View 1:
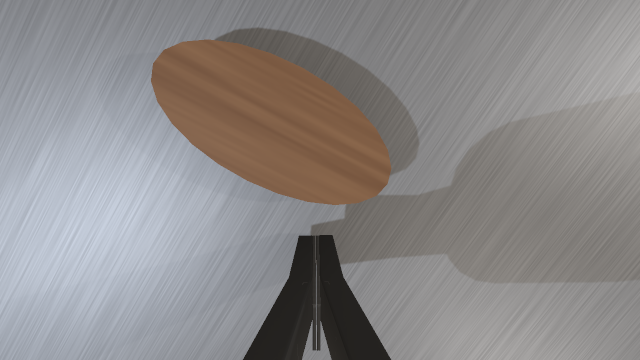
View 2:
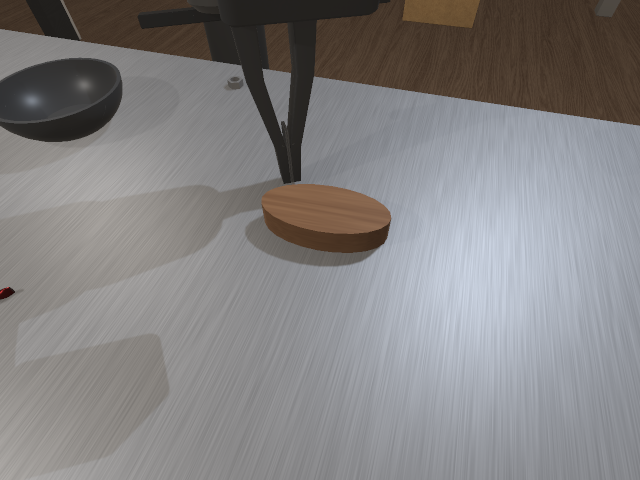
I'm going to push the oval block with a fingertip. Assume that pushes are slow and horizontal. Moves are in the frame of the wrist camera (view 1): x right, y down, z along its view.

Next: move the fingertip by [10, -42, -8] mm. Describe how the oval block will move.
It slides, and turns counterclockwise by about 30° (seen from above).

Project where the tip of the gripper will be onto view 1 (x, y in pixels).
[343, 141]

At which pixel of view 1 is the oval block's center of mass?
[277, 124]

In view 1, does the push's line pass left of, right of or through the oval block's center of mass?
Right of it
